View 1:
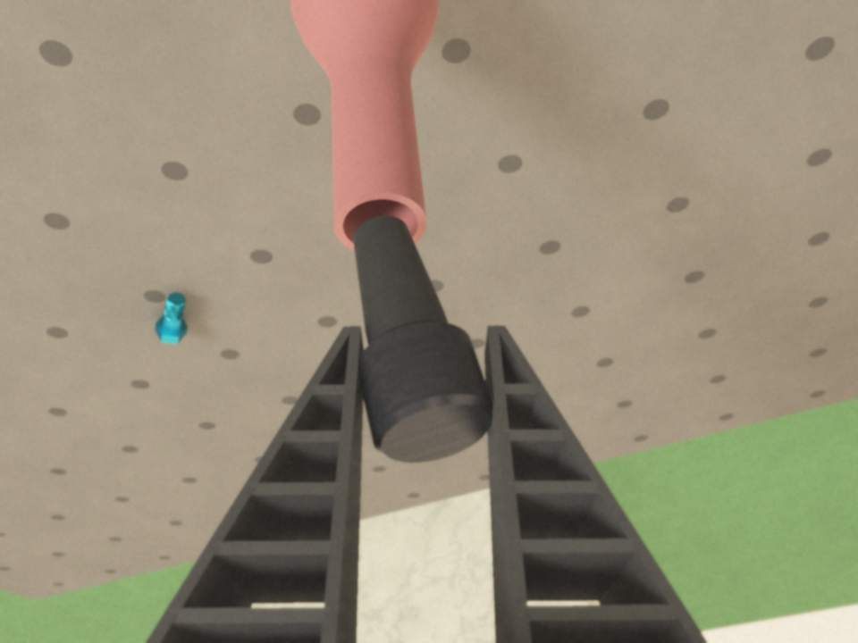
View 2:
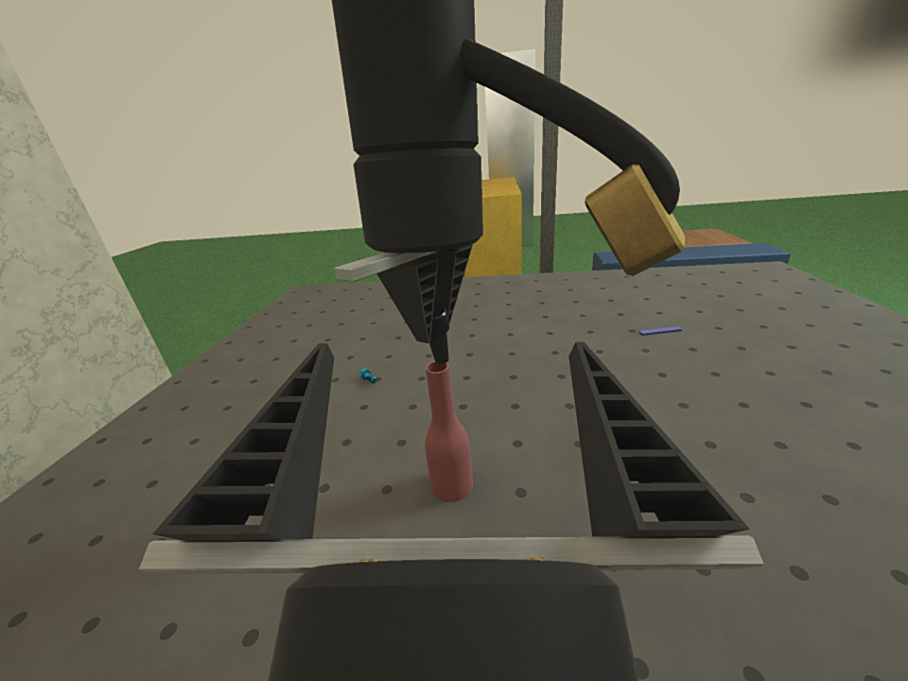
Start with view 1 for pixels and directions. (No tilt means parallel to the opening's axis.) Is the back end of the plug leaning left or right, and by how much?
Right, 9°
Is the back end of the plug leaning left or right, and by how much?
Right, 9°
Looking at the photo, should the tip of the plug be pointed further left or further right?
It should be pointed further right.
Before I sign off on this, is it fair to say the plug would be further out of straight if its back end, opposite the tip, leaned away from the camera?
No
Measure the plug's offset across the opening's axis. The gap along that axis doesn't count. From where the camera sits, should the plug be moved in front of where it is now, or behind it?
behind
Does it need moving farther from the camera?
Yes.
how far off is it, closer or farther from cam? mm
closer, 4.6 mm
